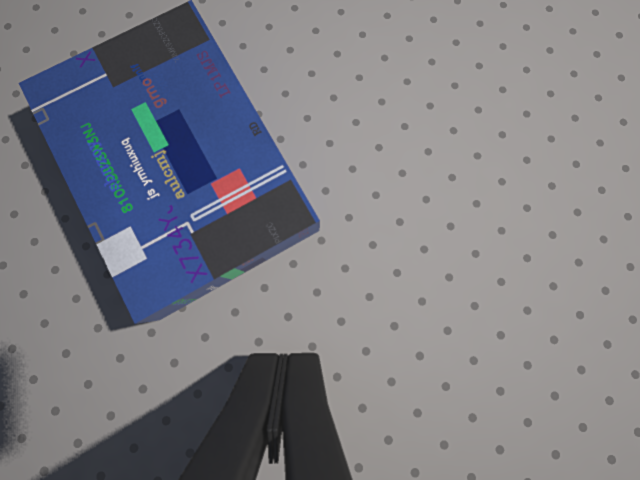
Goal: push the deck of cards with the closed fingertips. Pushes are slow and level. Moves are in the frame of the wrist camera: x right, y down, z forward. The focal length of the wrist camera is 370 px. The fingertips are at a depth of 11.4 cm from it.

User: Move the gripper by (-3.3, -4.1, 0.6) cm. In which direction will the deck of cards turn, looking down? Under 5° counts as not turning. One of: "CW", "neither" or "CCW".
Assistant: CW

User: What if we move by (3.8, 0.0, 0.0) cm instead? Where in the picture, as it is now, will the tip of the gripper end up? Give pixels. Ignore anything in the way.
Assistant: (406, 366)

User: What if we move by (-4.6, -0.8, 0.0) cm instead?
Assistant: (132, 340)
